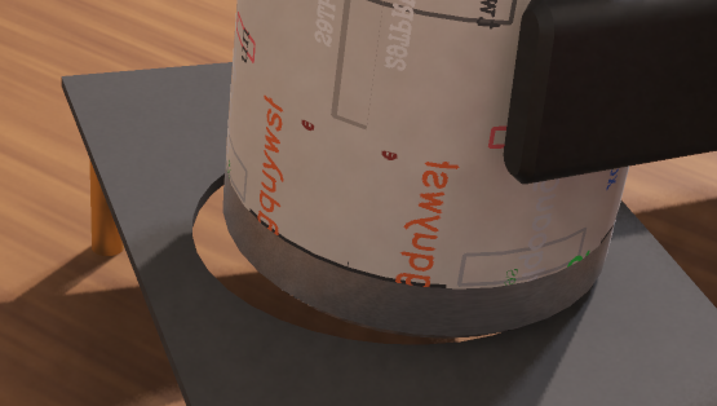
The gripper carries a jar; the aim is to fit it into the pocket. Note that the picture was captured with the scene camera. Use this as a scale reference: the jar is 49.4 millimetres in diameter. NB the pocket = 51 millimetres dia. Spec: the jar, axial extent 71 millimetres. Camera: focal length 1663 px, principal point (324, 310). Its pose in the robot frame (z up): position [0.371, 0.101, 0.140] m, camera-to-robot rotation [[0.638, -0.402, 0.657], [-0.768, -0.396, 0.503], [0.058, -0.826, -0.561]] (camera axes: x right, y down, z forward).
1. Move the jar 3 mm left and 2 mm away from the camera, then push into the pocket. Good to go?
No. Swing the jar's back end 2.6° left and 3.3° away from the camera, pivoting on its bottom. Then make that move, and slide it straight in.
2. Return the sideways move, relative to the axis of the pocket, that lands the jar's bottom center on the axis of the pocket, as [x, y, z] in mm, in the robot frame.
[-0.6, 3.5, 0.0]
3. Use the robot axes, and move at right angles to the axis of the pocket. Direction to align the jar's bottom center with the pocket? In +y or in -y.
+y
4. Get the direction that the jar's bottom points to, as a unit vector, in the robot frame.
[0.02, 0.07, -1.00]
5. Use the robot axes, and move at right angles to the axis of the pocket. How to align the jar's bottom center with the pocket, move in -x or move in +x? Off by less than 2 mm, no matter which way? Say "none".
none
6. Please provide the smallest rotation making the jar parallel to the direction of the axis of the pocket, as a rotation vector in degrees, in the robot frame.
[-4, 1, 0]
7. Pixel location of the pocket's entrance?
(388, 230)
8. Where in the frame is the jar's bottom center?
(413, 227)
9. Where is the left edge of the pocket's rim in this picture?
(194, 212)
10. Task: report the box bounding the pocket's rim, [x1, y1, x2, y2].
[193, 137, 584, 344]
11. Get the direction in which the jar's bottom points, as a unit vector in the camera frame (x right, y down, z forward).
[-0.10, 0.79, 0.61]
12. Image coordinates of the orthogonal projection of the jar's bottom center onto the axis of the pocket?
(389, 218)
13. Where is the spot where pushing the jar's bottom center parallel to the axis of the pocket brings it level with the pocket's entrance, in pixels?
(412, 239)
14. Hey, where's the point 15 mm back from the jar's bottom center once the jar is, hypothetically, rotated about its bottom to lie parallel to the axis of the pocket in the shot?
(424, 123)
